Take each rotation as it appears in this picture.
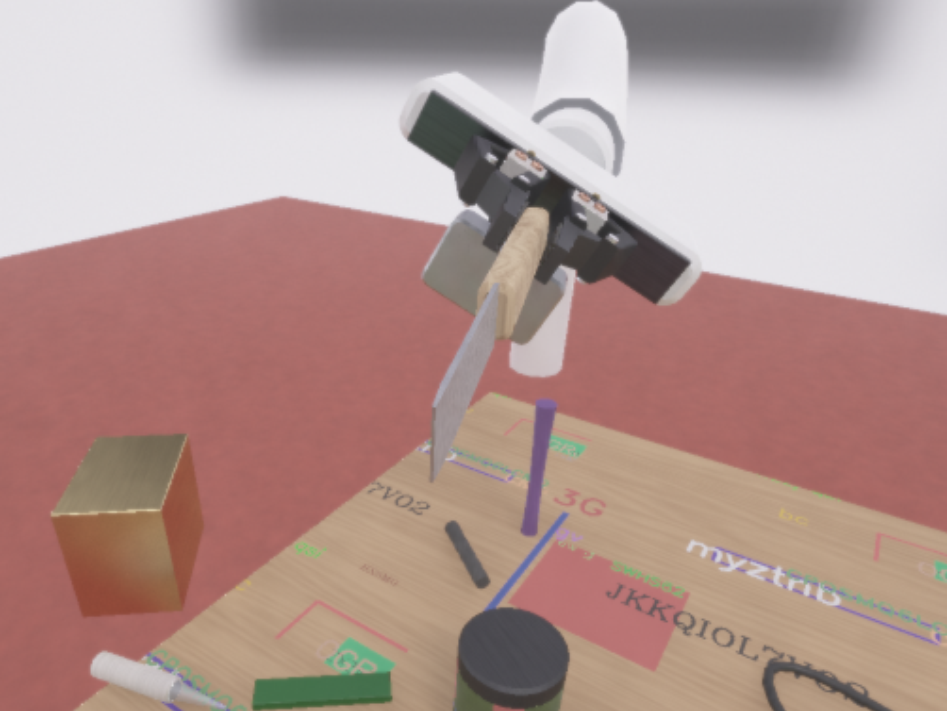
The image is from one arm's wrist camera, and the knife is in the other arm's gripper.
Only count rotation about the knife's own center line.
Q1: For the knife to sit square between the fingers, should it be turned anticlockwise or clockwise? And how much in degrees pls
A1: Clockwise, 28.0 deg

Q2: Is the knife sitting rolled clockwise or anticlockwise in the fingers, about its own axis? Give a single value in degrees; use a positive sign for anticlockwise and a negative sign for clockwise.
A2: +28.0
